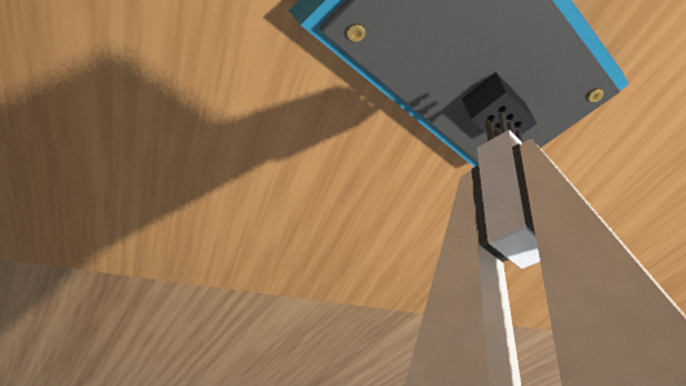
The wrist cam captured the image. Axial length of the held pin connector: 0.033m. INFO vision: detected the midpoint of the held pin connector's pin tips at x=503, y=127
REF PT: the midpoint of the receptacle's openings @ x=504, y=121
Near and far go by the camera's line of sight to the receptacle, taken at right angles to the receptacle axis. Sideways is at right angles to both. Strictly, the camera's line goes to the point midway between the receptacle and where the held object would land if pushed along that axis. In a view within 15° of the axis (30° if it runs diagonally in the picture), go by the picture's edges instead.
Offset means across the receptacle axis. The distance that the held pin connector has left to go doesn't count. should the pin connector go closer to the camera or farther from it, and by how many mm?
farther from the camera, 8.2 mm
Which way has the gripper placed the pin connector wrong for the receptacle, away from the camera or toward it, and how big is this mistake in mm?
Toward the camera, 8.2 mm.
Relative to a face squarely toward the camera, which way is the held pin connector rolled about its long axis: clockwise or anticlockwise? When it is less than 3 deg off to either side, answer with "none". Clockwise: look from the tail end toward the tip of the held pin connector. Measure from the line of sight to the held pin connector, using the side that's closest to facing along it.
anticlockwise
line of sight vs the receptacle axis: 43 deg
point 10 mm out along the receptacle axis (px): x=517, y=148
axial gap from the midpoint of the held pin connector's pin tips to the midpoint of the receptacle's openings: 10.3 mm
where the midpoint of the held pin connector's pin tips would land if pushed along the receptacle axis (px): x=490, y=100
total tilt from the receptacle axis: 11 deg
